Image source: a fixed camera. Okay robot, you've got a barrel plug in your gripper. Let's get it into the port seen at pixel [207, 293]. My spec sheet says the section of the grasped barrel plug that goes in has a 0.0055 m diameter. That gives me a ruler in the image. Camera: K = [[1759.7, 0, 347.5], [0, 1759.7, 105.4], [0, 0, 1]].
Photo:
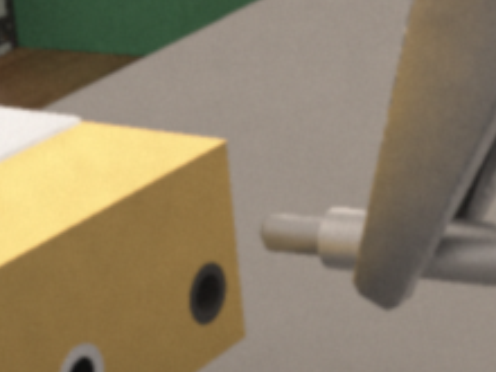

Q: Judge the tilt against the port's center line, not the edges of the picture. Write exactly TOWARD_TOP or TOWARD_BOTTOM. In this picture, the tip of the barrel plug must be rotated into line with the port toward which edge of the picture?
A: TOWARD_TOP
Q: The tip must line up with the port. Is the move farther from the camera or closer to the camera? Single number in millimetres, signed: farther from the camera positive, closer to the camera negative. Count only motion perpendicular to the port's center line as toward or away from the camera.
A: 5.1
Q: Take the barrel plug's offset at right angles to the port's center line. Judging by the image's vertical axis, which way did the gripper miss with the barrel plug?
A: Up
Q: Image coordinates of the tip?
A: (267, 232)
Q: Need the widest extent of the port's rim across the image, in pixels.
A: 41 px
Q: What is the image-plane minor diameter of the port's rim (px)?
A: 23 px
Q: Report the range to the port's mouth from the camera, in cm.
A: 26.6 cm
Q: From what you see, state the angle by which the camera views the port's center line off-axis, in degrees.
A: 56 degrees
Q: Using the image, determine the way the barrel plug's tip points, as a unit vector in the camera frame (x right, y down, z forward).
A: [-0.86, -0.05, 0.50]
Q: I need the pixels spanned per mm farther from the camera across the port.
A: 3.7
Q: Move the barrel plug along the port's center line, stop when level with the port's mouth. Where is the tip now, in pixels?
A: (200, 221)
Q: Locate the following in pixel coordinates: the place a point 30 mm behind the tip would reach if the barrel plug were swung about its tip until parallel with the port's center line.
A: (451, 261)
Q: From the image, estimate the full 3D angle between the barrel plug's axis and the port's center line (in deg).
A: 3 degrees
